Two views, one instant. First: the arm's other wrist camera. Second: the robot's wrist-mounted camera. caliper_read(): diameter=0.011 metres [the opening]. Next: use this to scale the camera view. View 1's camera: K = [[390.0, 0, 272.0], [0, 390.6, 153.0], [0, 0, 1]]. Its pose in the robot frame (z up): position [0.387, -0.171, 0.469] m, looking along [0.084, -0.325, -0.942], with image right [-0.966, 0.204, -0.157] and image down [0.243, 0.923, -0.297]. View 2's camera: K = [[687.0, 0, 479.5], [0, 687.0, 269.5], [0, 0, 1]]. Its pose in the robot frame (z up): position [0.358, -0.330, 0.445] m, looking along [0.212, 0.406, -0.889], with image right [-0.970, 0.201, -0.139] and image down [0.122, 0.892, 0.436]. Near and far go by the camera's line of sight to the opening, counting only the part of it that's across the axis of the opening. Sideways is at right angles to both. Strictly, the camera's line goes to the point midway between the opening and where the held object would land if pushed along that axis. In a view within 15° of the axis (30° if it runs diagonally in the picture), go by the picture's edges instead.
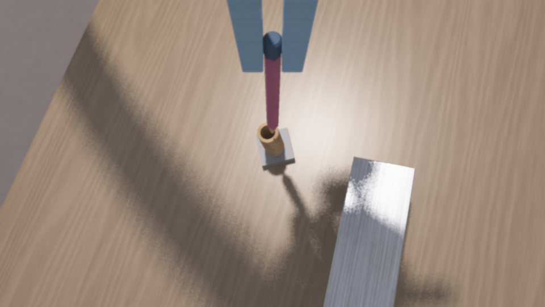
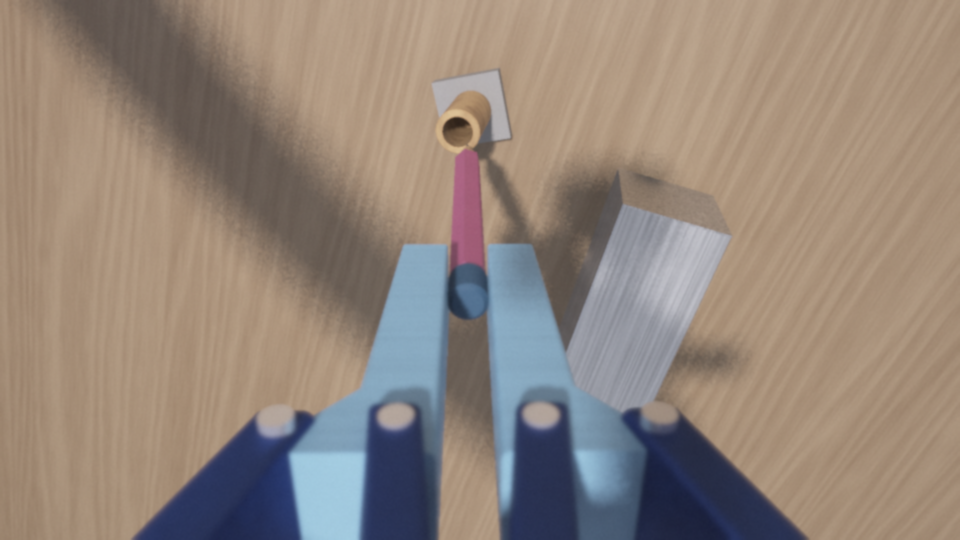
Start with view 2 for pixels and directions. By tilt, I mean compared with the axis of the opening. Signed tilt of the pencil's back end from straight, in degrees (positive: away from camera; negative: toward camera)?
-5°
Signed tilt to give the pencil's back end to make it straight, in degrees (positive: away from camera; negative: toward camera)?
+5°
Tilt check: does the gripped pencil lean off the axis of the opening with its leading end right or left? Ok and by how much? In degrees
8° left
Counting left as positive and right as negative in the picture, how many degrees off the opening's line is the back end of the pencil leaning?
-8°
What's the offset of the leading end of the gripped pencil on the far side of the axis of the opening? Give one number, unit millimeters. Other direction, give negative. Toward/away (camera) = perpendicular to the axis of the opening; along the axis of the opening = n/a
0.6
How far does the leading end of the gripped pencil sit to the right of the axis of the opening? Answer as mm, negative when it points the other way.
5.4
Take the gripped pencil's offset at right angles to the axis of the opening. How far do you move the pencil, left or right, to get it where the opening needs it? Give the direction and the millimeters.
5.4 mm left
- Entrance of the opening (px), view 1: (267, 132)
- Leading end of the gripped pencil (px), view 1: (272, 133)
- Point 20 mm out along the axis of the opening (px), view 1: (262, 121)
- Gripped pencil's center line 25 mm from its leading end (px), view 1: (272, 119)
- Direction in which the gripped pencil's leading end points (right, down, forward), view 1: [0.00, 0.31, 0.95]
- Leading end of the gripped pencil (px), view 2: (467, 145)
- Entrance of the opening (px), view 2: (457, 132)
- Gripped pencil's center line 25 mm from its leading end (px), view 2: (467, 167)
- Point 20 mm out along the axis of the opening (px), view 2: (447, 147)
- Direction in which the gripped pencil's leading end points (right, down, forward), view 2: [-0.02, -0.44, 0.90]
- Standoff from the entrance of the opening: 5.0 mm
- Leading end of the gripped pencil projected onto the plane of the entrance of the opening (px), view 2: (469, 141)
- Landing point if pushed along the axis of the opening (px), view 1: (273, 136)
